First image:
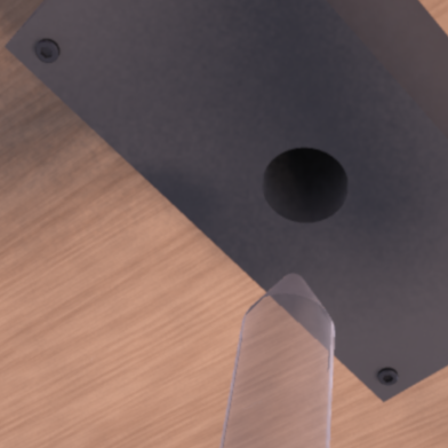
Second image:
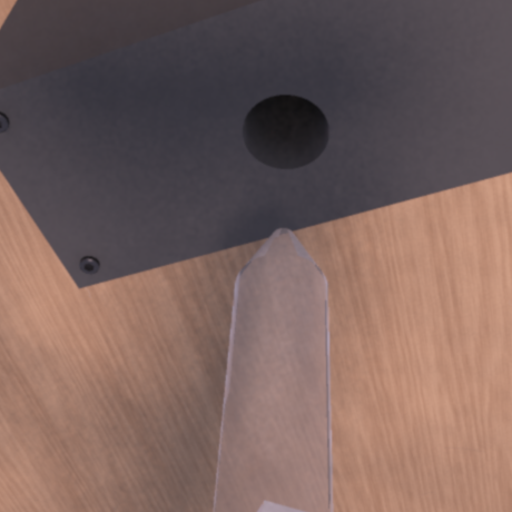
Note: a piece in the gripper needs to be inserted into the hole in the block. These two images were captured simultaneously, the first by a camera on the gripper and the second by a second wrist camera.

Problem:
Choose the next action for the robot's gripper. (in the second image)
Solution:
It's lined up and straight, so slide it straight in.
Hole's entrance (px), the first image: (305, 186)
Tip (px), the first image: (293, 282)
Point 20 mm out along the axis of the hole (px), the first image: (298, 246)
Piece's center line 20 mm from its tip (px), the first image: (283, 366)
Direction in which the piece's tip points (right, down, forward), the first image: [0.11, -0.57, 0.82]
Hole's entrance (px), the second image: (285, 133)
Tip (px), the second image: (283, 236)
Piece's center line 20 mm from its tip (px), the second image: (280, 326)
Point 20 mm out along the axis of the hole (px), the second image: (283, 198)
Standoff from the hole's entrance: 29.6 mm
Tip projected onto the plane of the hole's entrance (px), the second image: (287, 134)
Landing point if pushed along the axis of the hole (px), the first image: (303, 187)
